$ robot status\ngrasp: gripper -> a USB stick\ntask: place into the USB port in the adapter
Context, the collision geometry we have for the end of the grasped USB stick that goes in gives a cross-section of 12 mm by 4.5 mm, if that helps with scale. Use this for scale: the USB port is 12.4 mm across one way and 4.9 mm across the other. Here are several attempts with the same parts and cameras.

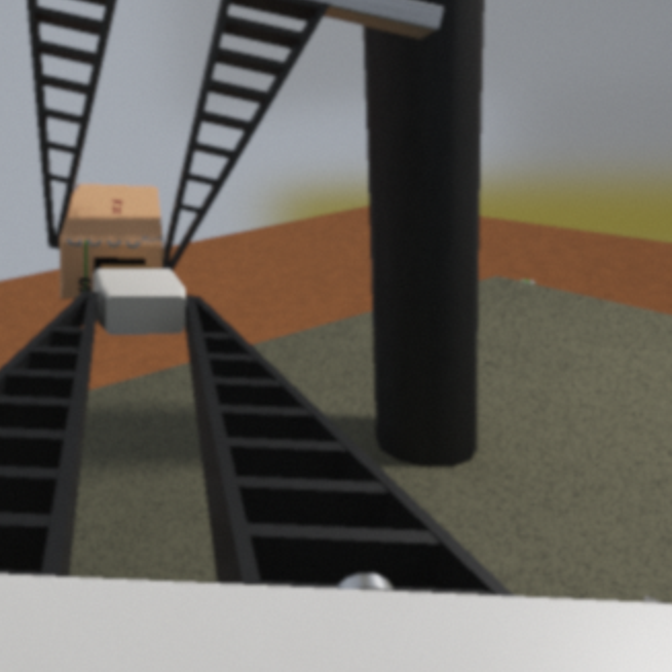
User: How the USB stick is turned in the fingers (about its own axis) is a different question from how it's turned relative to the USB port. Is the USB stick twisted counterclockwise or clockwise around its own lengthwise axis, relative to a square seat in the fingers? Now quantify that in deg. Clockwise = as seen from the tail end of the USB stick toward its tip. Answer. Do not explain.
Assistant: counterclockwise, 1°
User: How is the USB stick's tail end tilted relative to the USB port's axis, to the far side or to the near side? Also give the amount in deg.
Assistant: near side, 9°
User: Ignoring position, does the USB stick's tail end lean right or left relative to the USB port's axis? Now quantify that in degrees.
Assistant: right, 7°

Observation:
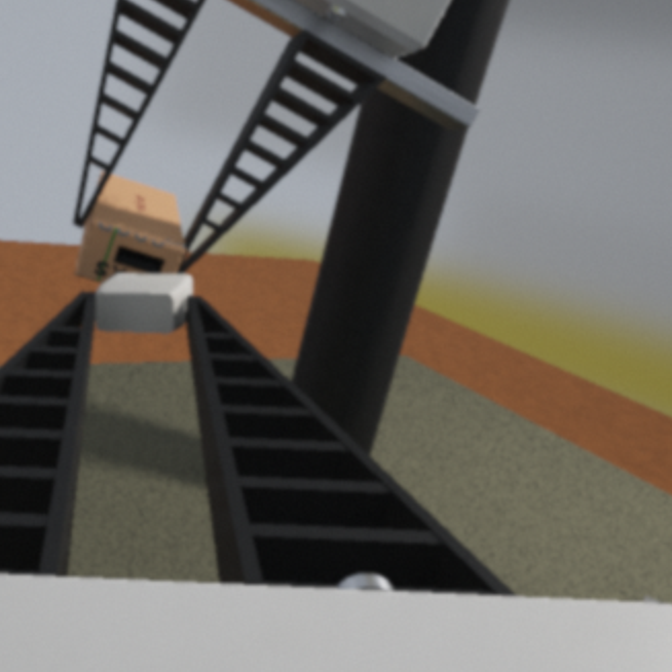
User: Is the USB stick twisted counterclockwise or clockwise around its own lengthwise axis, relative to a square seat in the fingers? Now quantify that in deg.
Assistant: counterclockwise, 4°
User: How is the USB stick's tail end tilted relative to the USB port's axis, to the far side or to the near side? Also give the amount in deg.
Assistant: near side, 14°
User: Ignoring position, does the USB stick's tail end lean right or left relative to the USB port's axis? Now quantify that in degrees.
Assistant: left, 12°

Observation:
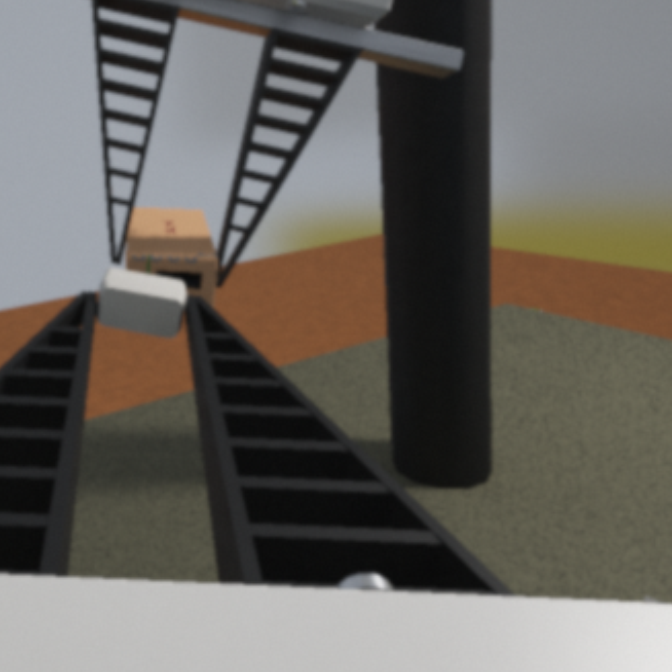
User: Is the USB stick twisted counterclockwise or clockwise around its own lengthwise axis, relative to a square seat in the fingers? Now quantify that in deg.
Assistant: clockwise, 8°
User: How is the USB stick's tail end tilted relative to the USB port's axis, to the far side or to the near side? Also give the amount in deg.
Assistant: near side, 11°
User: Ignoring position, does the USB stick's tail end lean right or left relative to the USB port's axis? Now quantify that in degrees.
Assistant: left, 1°

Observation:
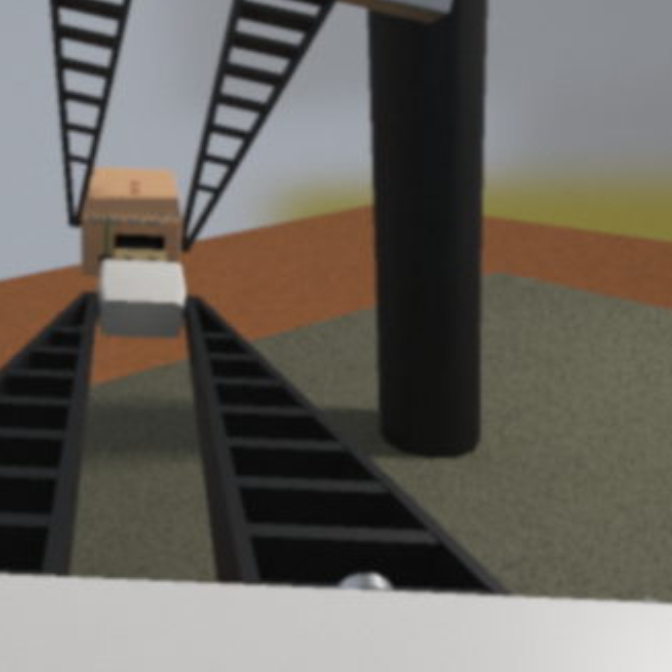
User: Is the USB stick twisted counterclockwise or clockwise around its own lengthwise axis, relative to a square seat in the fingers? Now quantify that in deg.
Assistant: 0°
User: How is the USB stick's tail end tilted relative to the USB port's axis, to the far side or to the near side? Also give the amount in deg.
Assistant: 0°
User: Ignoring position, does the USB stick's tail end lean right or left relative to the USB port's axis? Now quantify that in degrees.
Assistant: 0°

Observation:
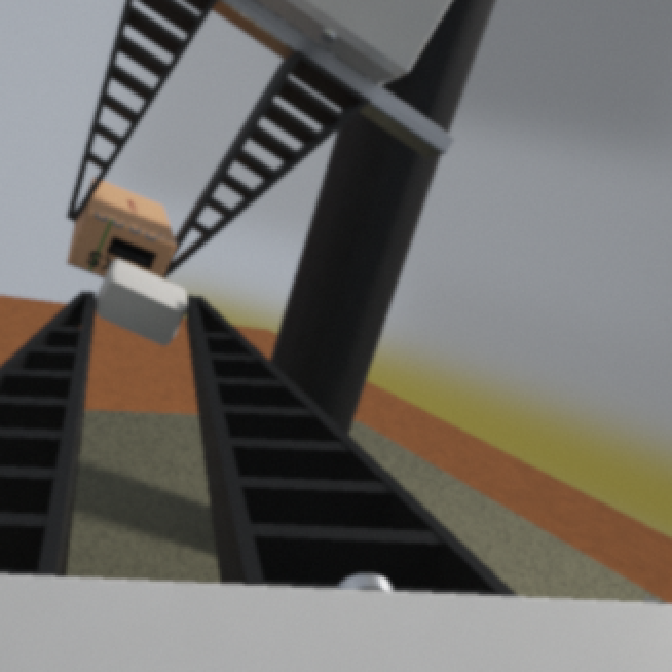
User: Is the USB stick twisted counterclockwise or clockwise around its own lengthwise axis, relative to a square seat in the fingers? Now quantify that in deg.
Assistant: clockwise, 22°
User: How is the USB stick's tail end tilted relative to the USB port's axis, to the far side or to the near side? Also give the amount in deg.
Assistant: near side, 7°
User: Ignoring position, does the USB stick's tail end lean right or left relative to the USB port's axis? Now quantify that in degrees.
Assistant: left, 4°

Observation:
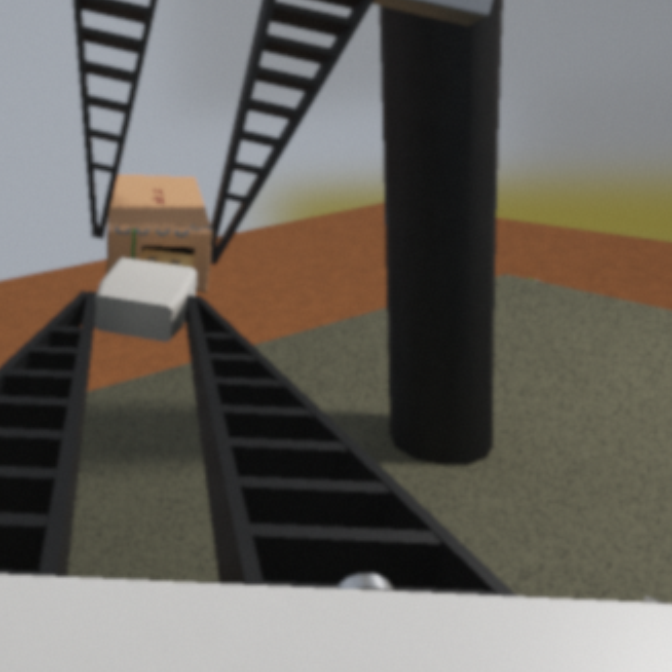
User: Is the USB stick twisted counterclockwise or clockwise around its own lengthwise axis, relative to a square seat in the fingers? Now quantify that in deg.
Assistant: 0°
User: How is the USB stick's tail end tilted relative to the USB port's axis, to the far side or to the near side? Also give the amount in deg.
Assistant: near side, 3°
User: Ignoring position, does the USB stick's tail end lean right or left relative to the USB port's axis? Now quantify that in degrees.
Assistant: left, 15°
